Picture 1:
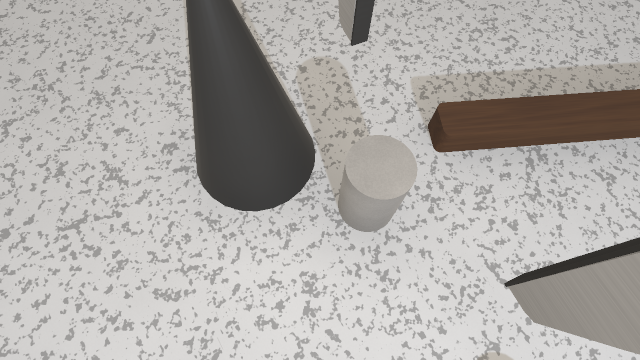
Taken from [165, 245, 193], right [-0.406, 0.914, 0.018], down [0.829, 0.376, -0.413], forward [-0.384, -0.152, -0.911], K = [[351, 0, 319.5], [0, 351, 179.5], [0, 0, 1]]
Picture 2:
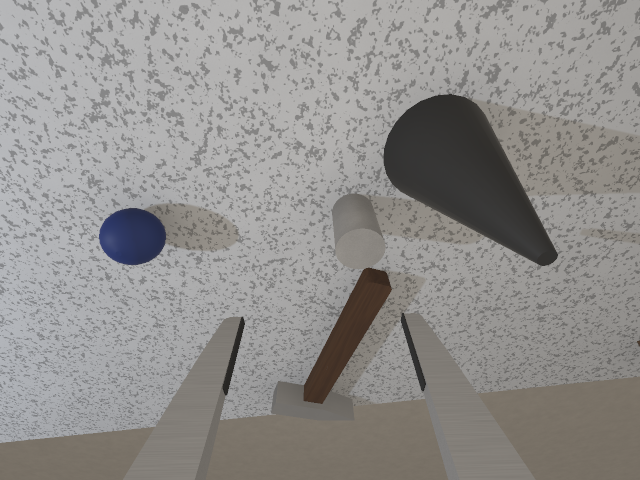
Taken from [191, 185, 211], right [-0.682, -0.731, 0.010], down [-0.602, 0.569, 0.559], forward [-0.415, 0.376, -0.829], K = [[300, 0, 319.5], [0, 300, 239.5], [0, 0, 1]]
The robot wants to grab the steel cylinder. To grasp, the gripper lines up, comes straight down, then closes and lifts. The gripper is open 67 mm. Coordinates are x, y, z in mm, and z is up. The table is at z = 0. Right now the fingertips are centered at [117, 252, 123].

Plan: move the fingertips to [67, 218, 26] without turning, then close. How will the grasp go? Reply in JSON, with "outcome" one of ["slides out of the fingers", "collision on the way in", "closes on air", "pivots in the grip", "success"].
{"outcome": "collision on the way in"}

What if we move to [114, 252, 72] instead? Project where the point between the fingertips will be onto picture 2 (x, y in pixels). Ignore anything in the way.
[323, 251]

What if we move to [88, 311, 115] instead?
[278, 382]

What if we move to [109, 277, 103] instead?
[296, 318]

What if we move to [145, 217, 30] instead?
[329, 147]

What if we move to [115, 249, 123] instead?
[328, 317]

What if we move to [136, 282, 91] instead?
[254, 280]

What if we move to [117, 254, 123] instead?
[319, 320]

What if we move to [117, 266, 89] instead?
[301, 282]
